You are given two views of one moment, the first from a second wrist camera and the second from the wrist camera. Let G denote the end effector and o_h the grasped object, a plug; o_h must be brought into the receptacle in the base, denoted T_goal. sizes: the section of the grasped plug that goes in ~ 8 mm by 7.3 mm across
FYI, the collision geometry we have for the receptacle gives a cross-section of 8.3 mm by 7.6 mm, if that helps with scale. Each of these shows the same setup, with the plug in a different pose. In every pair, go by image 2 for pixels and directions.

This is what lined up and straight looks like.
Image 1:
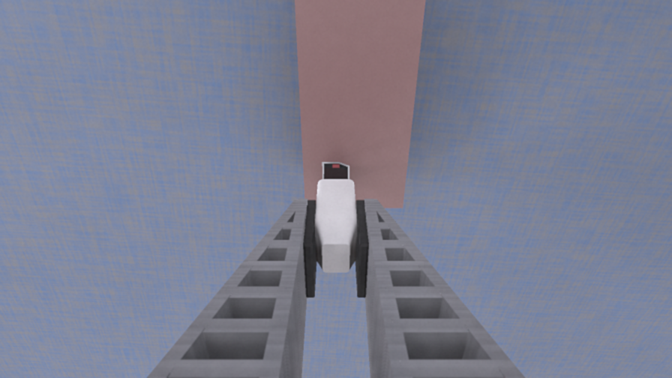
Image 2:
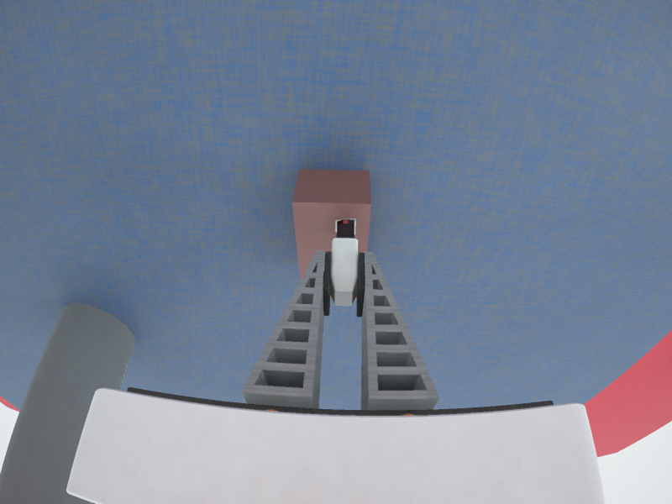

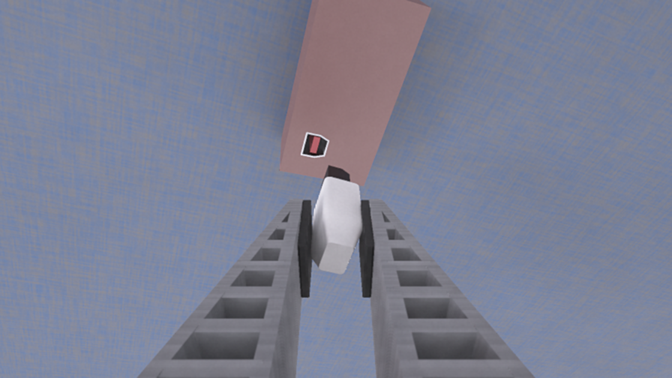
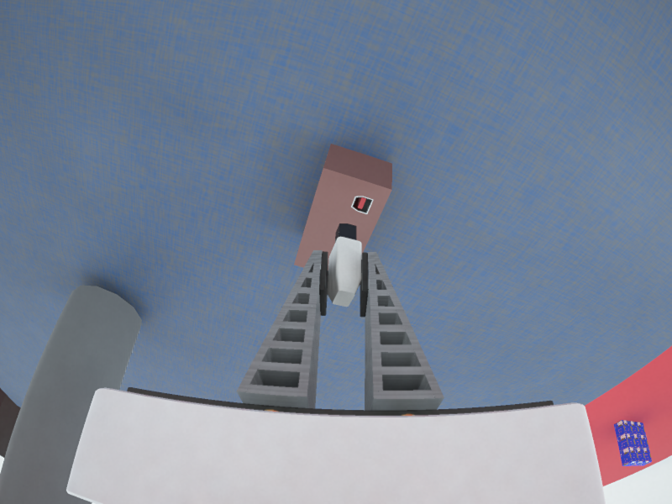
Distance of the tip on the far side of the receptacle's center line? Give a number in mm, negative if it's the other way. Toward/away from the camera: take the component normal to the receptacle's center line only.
0.0
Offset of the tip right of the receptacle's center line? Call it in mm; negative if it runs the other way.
-5.6
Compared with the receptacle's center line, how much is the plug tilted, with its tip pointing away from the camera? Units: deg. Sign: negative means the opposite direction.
-2.7
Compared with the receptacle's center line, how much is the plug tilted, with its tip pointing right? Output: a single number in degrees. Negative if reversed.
-5.3
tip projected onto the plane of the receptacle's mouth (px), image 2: (350, 202)
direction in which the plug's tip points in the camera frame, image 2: [0.04, -0.72, 0.70]

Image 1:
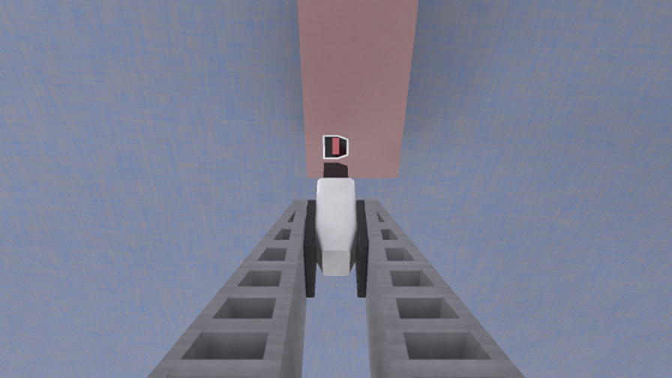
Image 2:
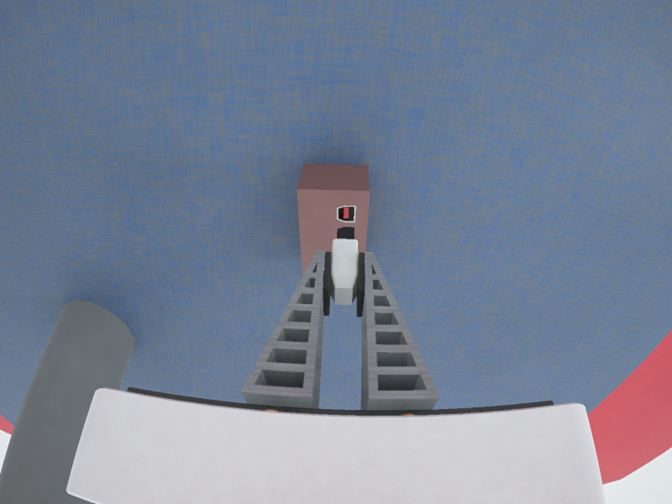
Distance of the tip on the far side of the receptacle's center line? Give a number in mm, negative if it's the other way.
0.0
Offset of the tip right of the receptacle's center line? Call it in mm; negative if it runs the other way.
0.0
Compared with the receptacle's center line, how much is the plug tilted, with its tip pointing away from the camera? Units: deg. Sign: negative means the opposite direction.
+0.2
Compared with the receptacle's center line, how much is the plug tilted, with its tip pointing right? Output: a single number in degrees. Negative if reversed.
+0.1
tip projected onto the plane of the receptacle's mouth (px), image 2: (346, 213)
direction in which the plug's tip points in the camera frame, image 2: [0.04, -0.65, 0.76]

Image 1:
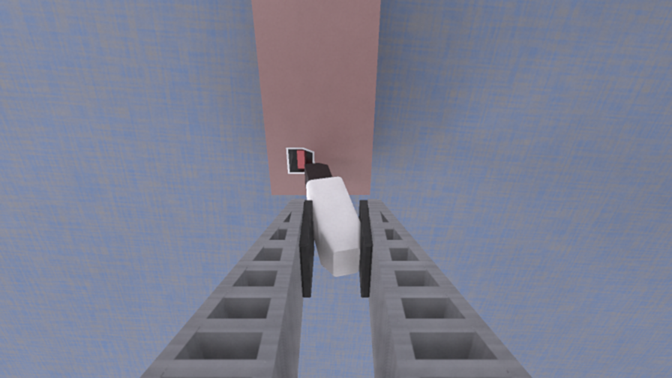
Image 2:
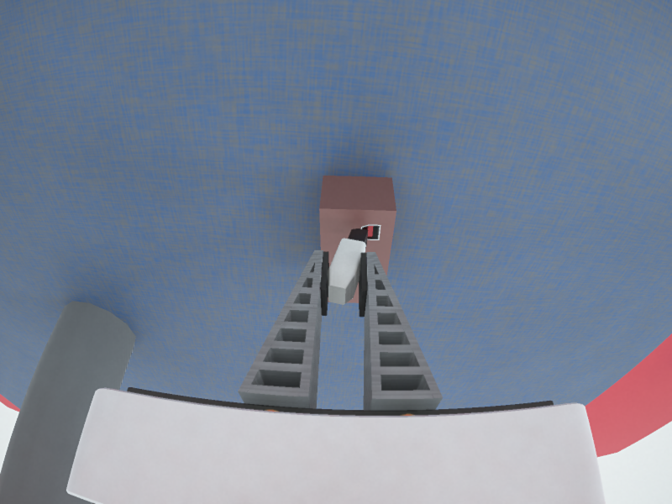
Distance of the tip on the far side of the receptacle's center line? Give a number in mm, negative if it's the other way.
-2.3
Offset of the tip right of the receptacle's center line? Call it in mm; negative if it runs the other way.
-4.8
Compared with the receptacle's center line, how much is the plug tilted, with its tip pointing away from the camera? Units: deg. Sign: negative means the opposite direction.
+7.2
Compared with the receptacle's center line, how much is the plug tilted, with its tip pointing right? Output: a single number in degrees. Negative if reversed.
+12.8
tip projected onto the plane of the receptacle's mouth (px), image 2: (359, 228)
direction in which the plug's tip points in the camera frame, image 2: [0.27, -0.61, 0.74]
